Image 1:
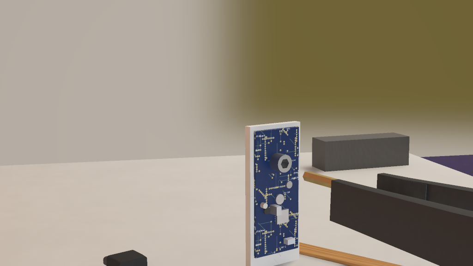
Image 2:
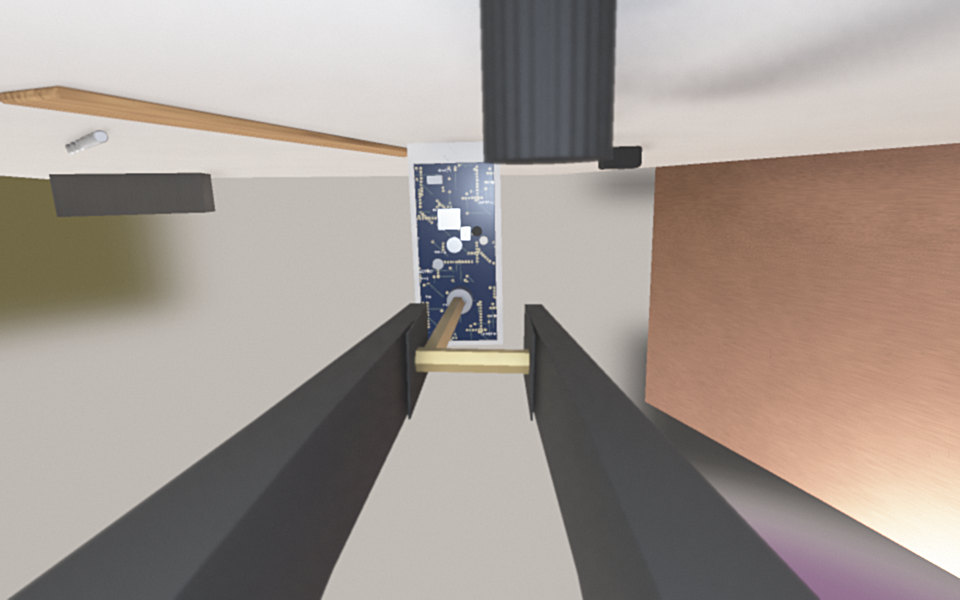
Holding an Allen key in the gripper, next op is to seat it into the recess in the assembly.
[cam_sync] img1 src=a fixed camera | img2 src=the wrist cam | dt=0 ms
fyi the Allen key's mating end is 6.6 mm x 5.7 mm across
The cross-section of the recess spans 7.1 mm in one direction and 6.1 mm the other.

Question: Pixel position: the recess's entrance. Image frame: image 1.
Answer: (284, 163)
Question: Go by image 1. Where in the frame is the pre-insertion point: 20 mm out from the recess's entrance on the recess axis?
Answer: (304, 168)
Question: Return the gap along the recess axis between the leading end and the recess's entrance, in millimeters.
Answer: 22.3
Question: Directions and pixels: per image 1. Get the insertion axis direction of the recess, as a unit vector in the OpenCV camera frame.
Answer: [-0.58, -0.11, 0.81]
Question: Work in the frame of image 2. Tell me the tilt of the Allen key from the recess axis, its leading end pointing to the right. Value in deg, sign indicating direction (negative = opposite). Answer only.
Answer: 1.5
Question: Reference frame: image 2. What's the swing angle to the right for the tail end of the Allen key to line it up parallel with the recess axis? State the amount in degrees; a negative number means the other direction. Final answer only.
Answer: 1.5
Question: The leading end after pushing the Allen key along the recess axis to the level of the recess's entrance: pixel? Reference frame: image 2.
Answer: (461, 292)
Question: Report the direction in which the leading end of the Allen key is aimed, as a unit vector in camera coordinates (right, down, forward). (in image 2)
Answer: [0.04, -0.17, 0.98]
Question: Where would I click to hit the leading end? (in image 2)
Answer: (457, 303)
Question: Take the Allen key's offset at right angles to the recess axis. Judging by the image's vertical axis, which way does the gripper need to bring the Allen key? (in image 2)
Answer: Down
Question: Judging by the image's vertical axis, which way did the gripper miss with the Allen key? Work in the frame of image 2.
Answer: Up
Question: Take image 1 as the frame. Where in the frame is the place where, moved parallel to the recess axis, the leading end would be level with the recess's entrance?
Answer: (283, 170)
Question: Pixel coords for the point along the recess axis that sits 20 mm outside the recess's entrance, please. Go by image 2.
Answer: (456, 311)
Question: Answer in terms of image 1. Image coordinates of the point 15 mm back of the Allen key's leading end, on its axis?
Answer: (322, 180)
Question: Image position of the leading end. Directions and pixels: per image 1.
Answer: (305, 175)
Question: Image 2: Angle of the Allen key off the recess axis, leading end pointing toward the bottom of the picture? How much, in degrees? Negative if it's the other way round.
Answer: 1.4
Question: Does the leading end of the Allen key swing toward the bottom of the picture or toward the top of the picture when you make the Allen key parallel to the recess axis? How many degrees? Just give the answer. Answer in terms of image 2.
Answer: 1.4 degrees up
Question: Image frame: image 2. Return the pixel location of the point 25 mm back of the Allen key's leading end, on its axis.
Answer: (451, 316)
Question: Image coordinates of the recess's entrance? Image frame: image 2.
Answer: (459, 301)
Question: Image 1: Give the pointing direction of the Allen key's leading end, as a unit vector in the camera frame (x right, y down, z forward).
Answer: [-0.60, -0.14, 0.79]
